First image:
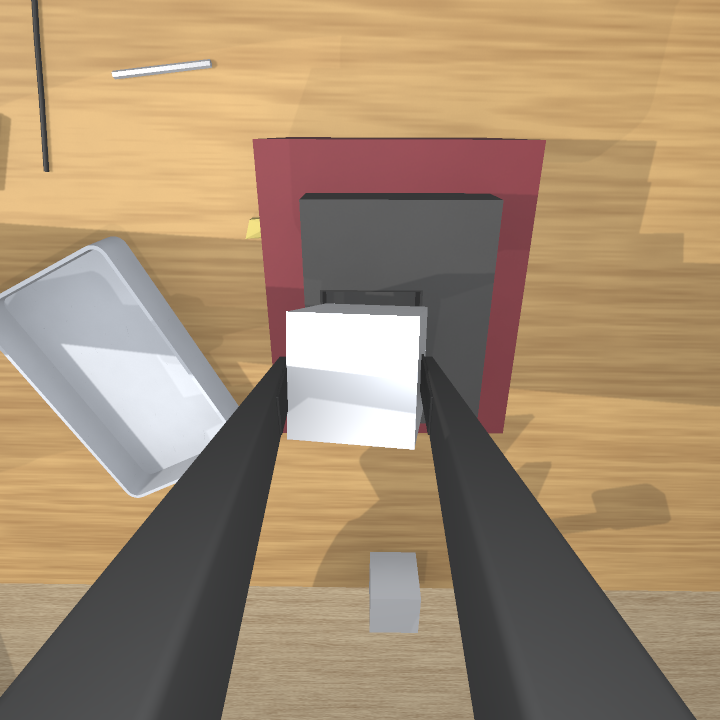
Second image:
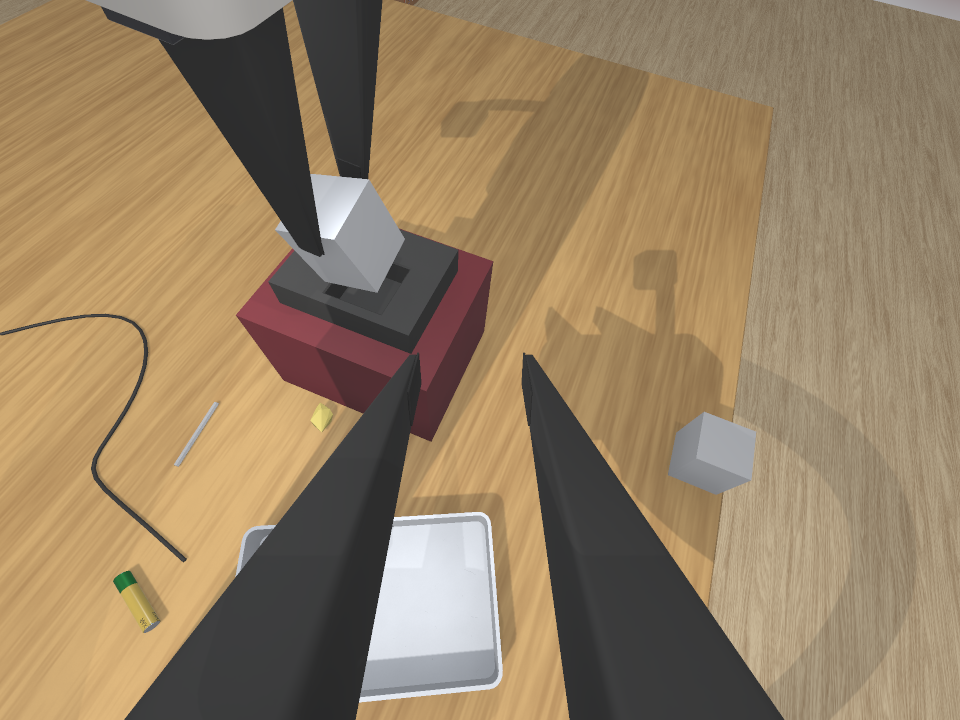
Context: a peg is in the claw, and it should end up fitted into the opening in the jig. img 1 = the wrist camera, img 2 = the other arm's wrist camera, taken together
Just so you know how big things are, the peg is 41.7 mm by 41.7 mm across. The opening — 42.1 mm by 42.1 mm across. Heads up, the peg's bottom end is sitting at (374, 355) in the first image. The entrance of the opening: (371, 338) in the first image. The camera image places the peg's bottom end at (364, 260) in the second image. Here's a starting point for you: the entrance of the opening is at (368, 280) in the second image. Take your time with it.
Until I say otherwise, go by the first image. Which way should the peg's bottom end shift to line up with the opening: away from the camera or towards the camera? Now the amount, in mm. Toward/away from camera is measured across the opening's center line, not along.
0.3 mm towards
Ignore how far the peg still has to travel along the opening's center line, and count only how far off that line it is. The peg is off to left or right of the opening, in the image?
Right
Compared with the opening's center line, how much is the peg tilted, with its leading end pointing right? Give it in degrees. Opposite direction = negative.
9
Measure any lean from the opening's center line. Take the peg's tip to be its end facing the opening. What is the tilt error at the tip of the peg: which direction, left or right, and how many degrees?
Right, 9°
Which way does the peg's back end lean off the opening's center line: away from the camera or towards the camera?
towards
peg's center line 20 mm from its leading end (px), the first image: (366, 364)
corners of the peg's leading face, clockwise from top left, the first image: (325, 303), (427, 306), (423, 408), (324, 401)
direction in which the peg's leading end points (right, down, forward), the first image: [0.17, -0.17, 0.97]
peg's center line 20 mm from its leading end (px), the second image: (349, 240)
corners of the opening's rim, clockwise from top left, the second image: (356, 249), (409, 268), (380, 313), (324, 292)
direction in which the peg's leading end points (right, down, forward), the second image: [0.25, 0.42, 0.87]
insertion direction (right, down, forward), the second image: [-0.06, 0.49, 0.87]
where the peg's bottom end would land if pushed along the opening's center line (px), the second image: (369, 279)
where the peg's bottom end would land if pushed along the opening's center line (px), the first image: (373, 338)
